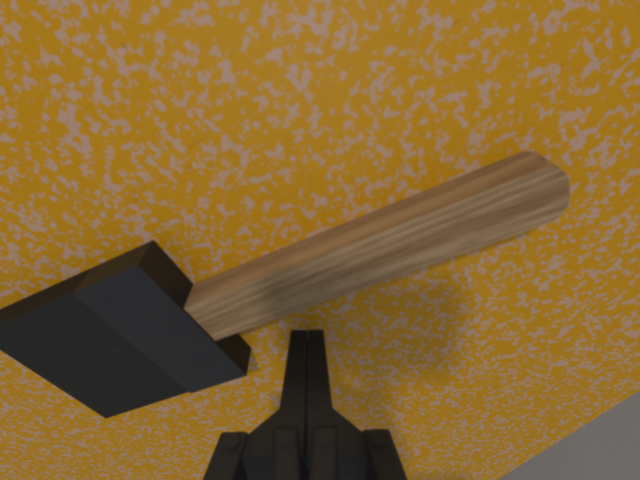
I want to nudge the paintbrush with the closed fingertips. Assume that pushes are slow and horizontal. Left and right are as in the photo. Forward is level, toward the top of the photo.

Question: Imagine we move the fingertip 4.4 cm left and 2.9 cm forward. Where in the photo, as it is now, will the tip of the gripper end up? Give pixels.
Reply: [179, 296]

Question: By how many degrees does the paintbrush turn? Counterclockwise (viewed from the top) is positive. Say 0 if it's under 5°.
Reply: 14

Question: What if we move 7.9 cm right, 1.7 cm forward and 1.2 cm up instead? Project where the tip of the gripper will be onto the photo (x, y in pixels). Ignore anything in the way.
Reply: [538, 341]
